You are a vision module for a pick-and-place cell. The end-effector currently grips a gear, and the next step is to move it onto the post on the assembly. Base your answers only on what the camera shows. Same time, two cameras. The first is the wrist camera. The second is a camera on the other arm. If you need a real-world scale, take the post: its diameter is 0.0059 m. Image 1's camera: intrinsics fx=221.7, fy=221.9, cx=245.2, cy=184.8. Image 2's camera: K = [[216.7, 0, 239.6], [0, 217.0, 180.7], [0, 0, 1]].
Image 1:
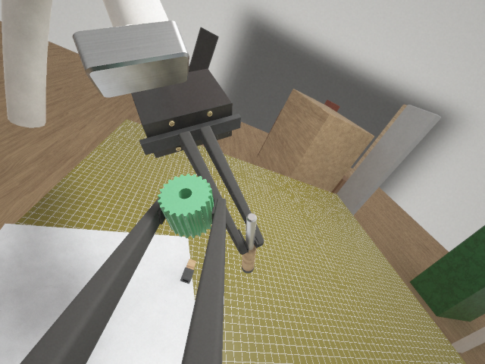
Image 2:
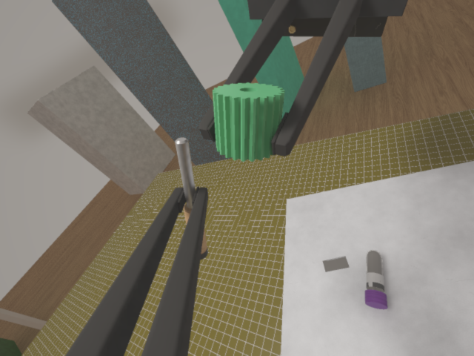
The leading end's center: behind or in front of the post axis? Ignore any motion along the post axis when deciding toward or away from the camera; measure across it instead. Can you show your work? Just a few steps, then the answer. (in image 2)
Image 2: leading end at (247, 146), post at (181, 139)
Image 1: leading end at (192, 217), post at (251, 216)
Let g be the gap along the axis, d the offset away from image 2's camera, and s the offset to the right in image 2
s ≈ 27.6 mm
In image 2 it looks -5.6 mm out along the axis: 0.92 g + 0.38 d - 0.06 s = -5.6
In image 1 it looks -2.8 mm out along the axis: 0.52 g - 0.66 d - 0.54 s = -2.8
Solving: g = 2.5 mm, d = -16.4 mm
=> in front
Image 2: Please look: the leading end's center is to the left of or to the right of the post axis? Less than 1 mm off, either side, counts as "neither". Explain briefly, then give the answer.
Leading end at (247, 146), post at (181, 139)
Gap along the axis ≈ 2.4 mm
Pushed straight on, it lands at (247, 151)
Its miss has a component of 64.4 px to the right
Scale that way ≈ 2.34 px/mm
Offset = 64.4 / 2.34 = 27.5 mm
=> right
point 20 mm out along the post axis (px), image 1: (253, 195)
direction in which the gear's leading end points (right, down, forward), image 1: [-0.02, 0.63, 0.78]
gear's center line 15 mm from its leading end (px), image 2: (248, 108)
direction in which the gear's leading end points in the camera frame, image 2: [0.00, 0.82, 0.57]
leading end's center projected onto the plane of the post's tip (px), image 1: (193, 219)
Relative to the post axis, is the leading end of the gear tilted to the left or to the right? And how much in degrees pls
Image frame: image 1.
0°
